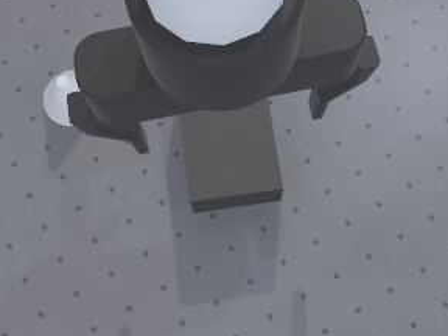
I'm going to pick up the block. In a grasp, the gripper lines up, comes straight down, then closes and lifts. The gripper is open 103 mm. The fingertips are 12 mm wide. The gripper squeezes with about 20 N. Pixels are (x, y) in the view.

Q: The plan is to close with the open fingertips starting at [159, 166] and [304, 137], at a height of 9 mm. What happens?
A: It's held firmly, and lifts cleanly.
